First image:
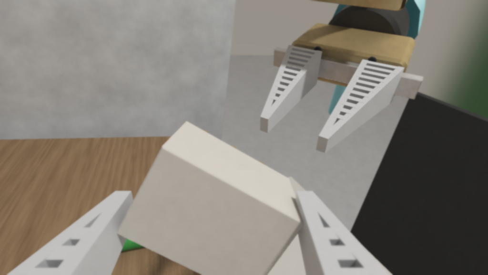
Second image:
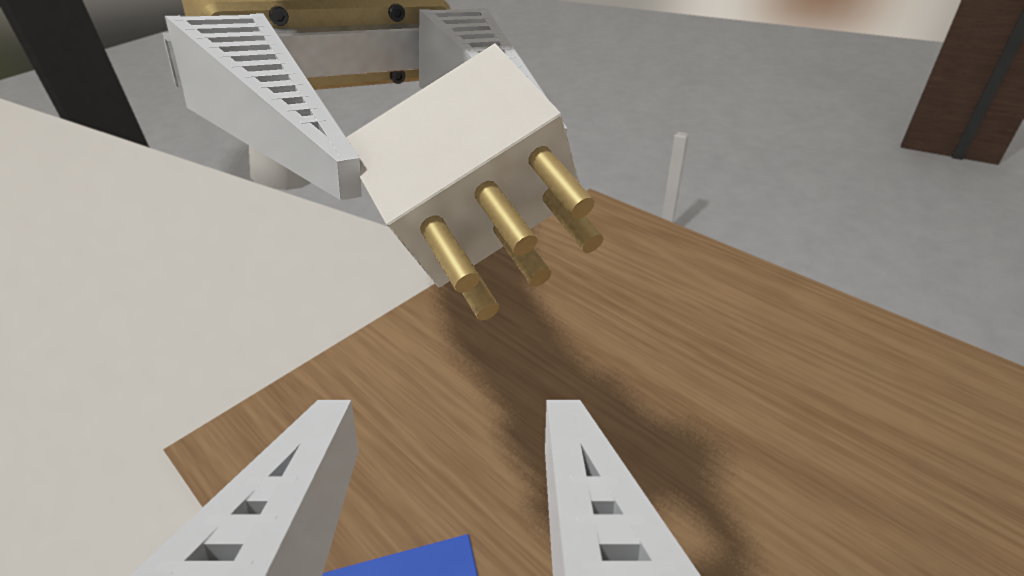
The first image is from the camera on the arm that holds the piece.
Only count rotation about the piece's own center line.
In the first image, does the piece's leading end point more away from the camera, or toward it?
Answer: Away

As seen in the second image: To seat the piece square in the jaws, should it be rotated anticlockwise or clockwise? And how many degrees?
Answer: 30° clockwise

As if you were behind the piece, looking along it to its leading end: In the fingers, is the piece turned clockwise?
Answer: Yes
